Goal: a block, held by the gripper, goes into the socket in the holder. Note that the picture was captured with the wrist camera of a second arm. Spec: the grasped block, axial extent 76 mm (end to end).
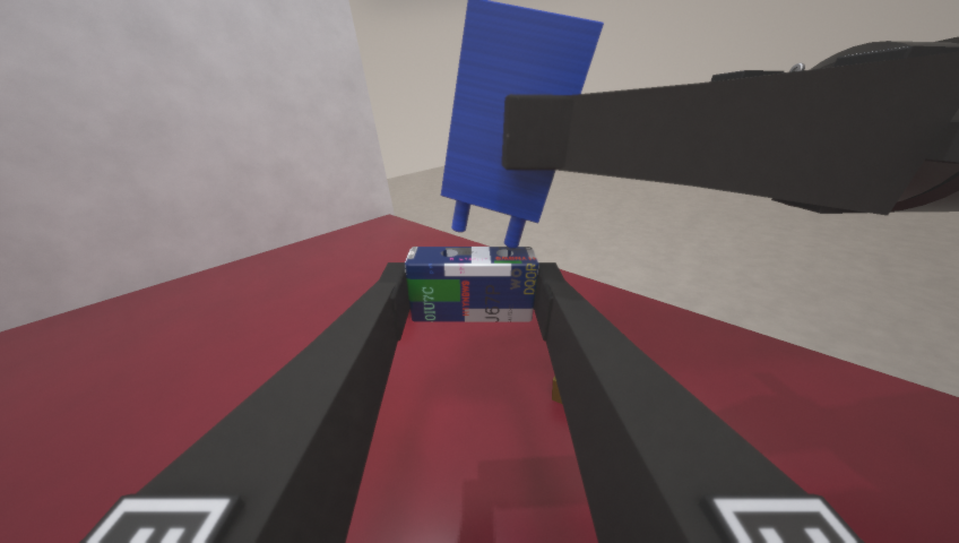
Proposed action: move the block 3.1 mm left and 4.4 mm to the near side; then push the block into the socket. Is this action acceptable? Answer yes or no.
No. Swing the block's rear end 11° left, pivoting on its leading end. Twist it 16° counterclockwise, as seen from its rear end. Then make that move, and guide it straight in.
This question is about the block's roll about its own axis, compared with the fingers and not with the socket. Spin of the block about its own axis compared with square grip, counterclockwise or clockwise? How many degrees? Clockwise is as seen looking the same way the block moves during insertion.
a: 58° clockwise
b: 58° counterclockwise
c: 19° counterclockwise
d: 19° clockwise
d
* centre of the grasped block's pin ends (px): (484, 237)
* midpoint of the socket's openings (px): (477, 253)
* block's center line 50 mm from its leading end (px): (514, 108)
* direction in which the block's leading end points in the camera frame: [-0.19, 0.83, 0.53]
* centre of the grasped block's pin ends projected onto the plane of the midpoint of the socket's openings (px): (484, 248)
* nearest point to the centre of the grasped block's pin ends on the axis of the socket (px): (477, 241)
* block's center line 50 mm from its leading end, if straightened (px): (487, 105)
